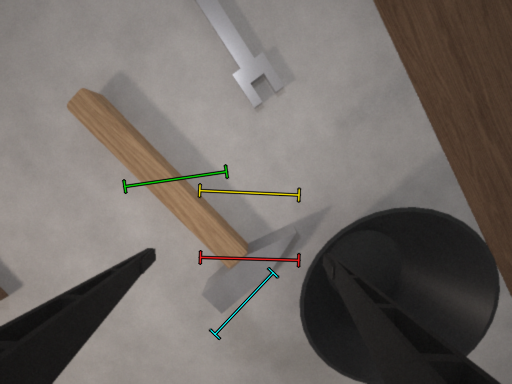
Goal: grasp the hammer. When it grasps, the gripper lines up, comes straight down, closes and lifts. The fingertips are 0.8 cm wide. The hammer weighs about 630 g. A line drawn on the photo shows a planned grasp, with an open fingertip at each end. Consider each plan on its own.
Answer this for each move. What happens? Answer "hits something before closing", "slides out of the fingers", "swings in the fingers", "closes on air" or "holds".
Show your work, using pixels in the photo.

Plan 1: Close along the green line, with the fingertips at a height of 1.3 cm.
Open fingertips: (124, 186) and (226, 171)
Way in: clear.
The fingers overlap it by 0.8 cm from their tips.
Width at the pads: 3.3 cm
Once gripped, the pads press on it about 30° from head-on.
Weight: about 630 g
Center of mass: (236, 259), 10.7 cm horizontally from the middle of where it's gripped
That's more twist than the pads can resist.
Answer: swings in the fingers

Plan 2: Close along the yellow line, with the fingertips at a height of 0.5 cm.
Open fingertips: (199, 190) and (298, 195)
Way in: a finger hits the hammer at (192, 197).
Answer: hits something before closing
